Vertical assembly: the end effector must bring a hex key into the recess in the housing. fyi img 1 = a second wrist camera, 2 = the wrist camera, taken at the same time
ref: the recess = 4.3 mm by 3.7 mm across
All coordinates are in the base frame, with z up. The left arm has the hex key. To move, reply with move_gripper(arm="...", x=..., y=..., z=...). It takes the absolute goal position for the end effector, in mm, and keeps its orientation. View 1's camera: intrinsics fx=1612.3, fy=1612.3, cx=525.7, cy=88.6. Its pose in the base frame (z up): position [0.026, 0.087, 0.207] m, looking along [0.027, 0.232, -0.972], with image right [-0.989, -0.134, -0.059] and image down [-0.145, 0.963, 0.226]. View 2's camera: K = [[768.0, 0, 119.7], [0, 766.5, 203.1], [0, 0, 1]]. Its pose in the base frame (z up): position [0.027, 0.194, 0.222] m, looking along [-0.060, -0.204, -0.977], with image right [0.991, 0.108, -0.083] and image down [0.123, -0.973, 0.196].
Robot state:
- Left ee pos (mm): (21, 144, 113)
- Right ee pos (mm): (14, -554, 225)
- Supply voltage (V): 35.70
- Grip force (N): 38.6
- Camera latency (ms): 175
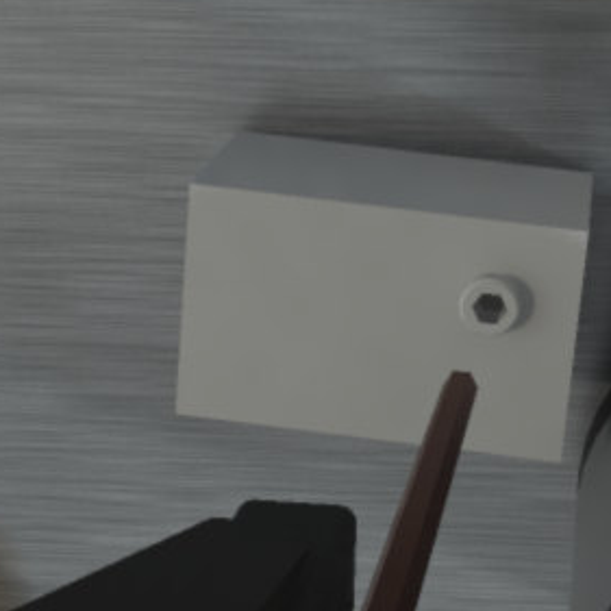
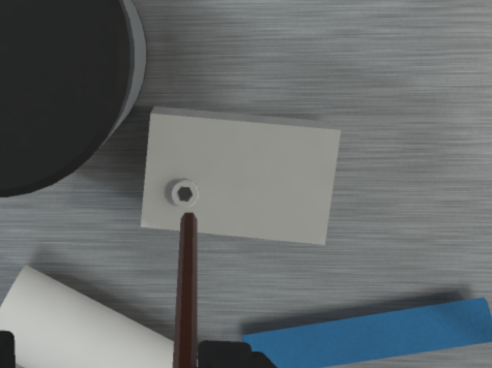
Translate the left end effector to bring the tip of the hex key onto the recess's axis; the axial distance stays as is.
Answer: move_gripper(arm="left", x=20, y=145, z=113)

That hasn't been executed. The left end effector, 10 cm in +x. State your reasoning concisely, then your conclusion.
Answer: Now at (21, 144, 113)
Move by (100, 0, 0)
x: 21 + 100 = 121
y: 144 + 0 = 144
z: 113 + 0 = 113
Answer: move_gripper(arm="left", x=121, y=144, z=113)
